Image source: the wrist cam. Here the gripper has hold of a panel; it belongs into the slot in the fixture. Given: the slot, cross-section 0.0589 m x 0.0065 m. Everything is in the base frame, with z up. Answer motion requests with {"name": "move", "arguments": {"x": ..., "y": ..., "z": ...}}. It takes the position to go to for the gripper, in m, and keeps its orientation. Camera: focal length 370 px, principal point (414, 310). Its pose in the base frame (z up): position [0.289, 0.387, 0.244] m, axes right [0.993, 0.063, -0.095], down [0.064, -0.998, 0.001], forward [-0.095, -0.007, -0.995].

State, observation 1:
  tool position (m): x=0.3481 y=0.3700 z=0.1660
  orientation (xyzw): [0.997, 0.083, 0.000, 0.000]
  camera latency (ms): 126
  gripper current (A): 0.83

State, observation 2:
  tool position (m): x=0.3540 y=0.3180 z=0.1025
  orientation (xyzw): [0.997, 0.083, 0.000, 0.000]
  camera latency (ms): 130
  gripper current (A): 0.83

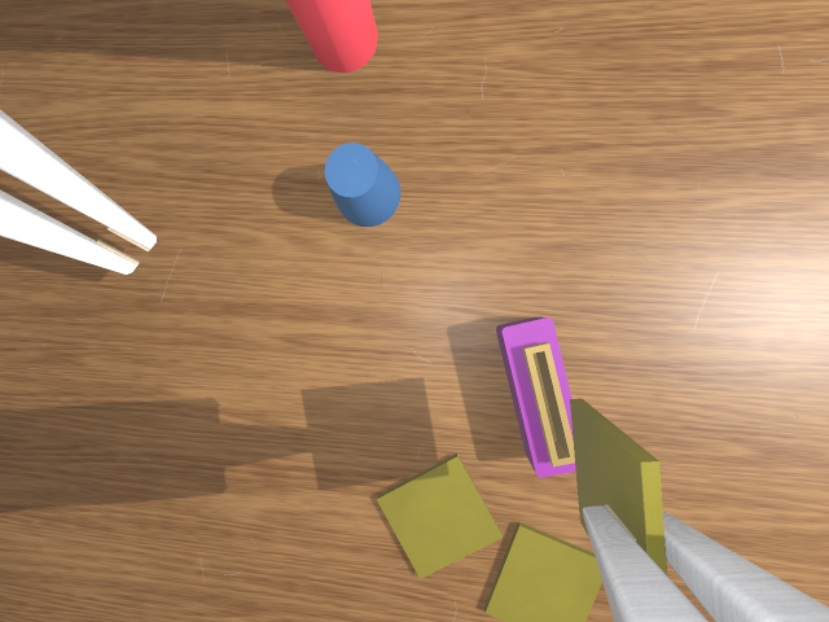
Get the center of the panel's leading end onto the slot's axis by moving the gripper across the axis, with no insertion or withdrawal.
{"name": "move", "arguments": {"x": 0.3482, "y": 0.3348, "z": 0.1025}}
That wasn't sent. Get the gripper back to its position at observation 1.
{"name": "move", "arguments": {"x": 0.3481, "y": 0.3700, "z": 0.1660}}
